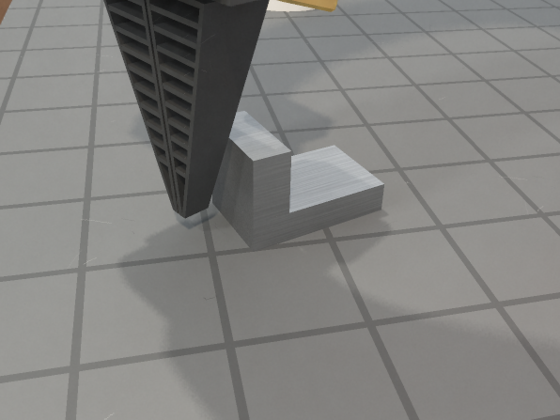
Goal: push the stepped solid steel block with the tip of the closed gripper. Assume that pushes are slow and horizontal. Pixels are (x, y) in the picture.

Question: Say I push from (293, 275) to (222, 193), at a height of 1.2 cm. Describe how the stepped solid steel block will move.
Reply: It slides, and turns clockwise by about 50° (seen from above).
